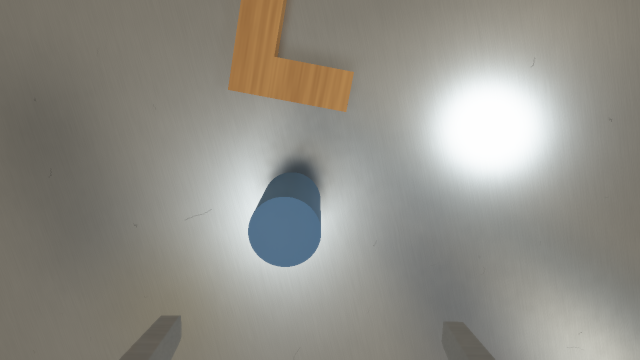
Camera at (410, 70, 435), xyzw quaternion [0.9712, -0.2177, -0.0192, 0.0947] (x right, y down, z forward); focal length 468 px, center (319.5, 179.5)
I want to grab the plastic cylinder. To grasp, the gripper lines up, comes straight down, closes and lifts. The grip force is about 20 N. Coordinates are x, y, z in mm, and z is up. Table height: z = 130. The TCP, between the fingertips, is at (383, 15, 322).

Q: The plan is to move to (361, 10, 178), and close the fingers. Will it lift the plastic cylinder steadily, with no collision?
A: Yes.

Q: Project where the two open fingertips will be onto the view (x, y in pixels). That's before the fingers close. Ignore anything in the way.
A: (224, 222) and (344, 225)

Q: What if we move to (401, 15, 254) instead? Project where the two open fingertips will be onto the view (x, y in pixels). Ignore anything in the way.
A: (271, 222) and (441, 226)

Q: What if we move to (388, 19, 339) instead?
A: (174, 340) and (479, 346)
